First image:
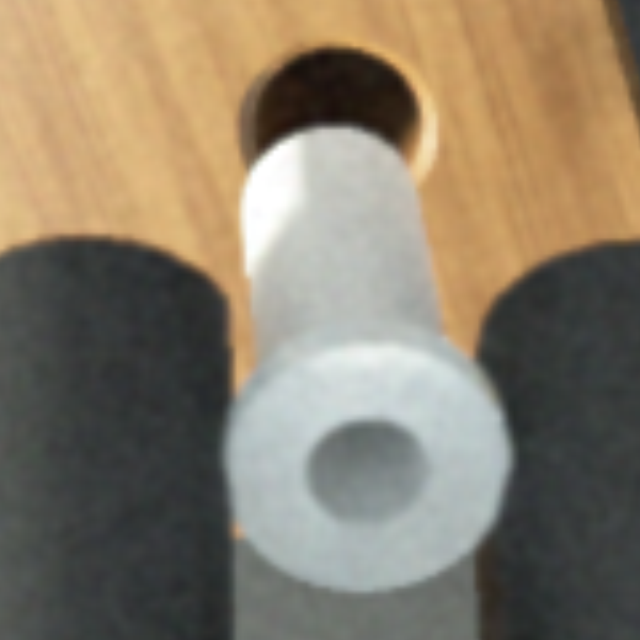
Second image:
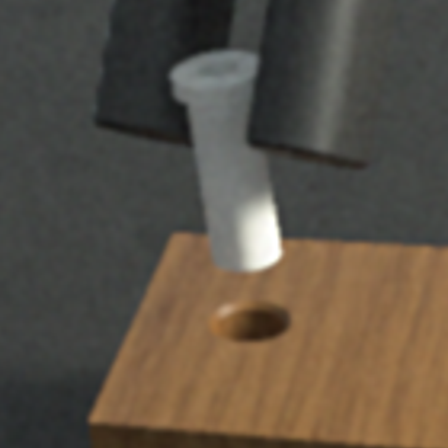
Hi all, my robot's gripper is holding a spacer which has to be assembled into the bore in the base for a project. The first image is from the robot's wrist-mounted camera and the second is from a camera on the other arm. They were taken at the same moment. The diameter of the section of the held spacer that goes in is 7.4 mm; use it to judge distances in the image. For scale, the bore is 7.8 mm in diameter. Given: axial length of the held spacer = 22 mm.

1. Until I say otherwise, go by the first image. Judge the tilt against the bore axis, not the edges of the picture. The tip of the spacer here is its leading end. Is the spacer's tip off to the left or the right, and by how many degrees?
The left, 5°

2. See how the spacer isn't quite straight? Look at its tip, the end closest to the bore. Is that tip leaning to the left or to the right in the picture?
Left
